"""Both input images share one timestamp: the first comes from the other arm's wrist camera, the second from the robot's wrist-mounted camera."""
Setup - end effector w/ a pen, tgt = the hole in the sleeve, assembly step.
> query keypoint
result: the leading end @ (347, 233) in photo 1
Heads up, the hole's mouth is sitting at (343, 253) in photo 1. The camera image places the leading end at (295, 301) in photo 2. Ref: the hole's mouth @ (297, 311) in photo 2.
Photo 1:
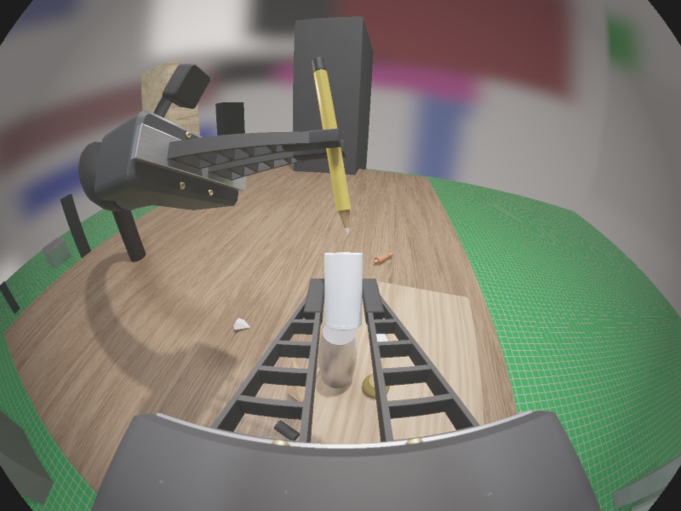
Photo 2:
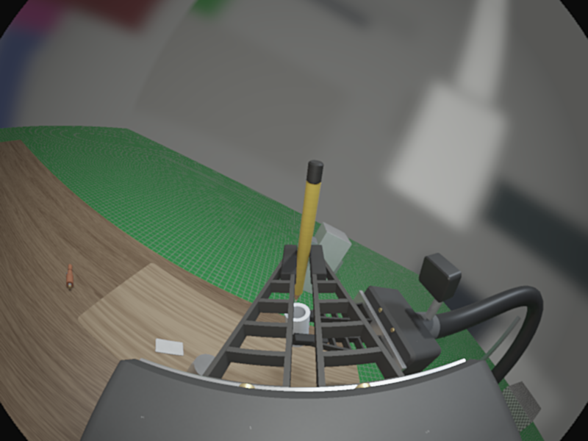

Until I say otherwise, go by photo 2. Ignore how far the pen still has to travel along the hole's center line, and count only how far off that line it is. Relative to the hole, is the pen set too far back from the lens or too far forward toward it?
Too far back from the lens, 2.4 mm.
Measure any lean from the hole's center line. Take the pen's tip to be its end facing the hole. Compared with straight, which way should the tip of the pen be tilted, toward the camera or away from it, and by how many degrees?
Toward the camera, 8°
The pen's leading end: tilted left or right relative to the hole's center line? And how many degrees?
left, 6°
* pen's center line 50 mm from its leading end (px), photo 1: (334, 155)
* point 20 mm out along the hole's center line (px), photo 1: (343, 220)
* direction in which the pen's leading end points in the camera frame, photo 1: [0.16, 0.98, 0.13]
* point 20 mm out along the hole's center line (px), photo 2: (297, 296)
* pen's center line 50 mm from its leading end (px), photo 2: (302, 261)
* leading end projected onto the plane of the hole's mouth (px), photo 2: (295, 310)
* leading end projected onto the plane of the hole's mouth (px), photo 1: (347, 253)
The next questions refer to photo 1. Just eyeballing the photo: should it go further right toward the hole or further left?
It should go further left.
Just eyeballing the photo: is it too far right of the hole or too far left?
It's too far right.
